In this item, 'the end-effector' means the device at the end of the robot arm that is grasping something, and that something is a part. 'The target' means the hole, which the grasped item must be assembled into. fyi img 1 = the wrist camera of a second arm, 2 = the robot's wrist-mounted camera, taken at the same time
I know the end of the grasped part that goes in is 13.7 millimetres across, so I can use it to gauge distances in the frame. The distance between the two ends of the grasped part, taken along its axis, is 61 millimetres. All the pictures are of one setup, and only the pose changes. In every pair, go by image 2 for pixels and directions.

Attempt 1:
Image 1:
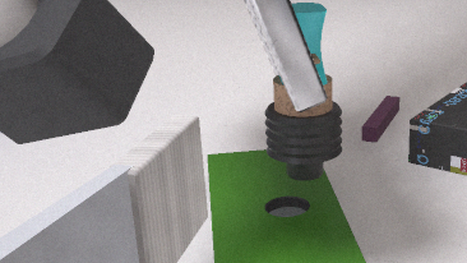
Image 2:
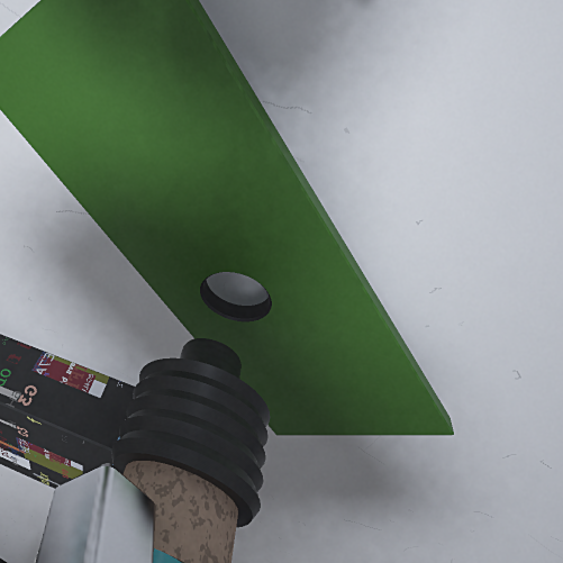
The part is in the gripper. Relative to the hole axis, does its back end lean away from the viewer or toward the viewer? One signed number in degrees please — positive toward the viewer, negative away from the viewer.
-0.8

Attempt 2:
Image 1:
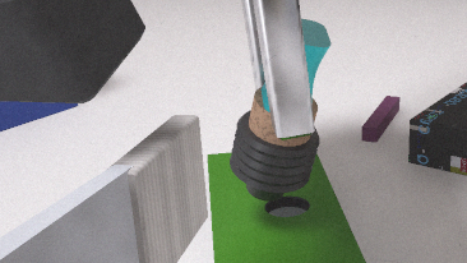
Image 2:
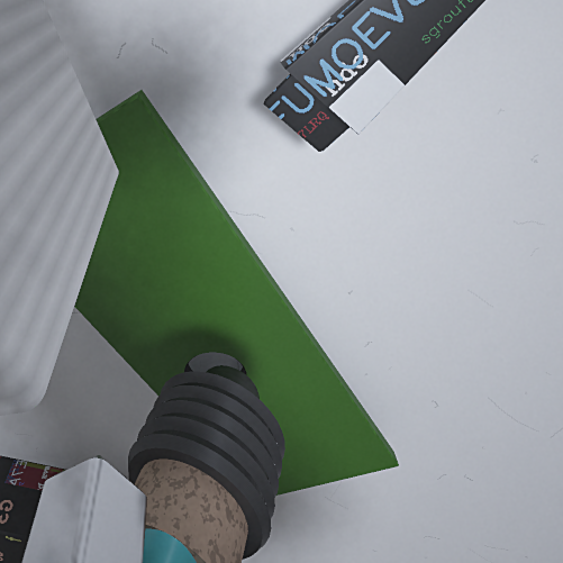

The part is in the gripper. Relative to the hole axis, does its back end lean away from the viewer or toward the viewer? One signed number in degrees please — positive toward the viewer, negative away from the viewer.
+5.2

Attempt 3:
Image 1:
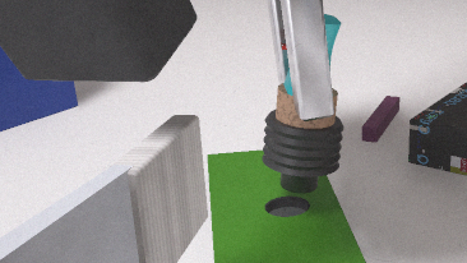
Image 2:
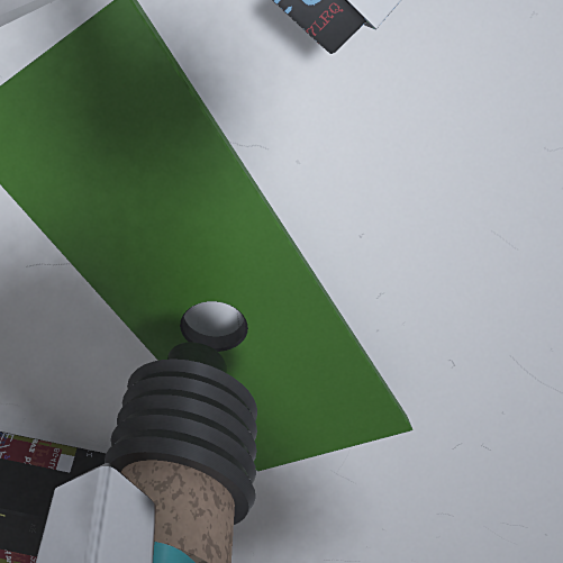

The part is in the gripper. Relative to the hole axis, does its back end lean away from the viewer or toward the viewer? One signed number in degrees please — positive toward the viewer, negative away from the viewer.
-4.2

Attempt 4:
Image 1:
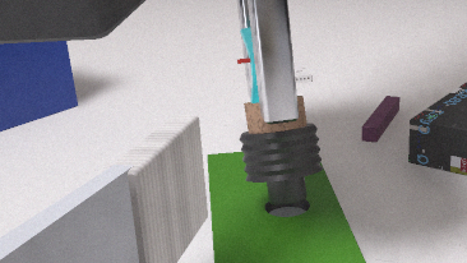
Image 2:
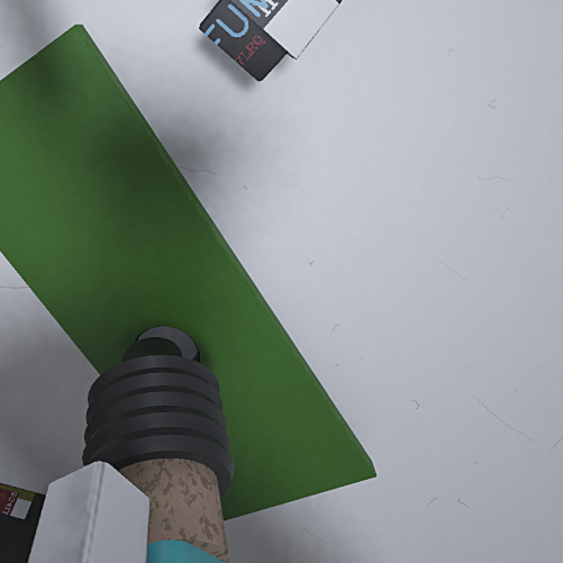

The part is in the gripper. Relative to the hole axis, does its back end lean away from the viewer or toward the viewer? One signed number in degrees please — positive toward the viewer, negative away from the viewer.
-9.4

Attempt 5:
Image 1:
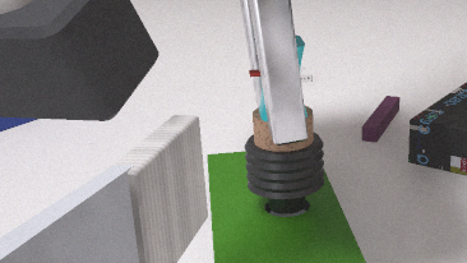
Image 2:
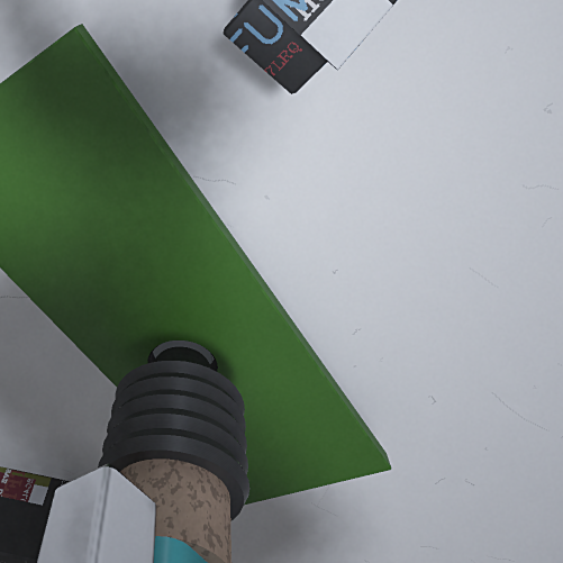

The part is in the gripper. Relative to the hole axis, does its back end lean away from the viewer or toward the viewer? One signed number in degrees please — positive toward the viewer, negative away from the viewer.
0.0
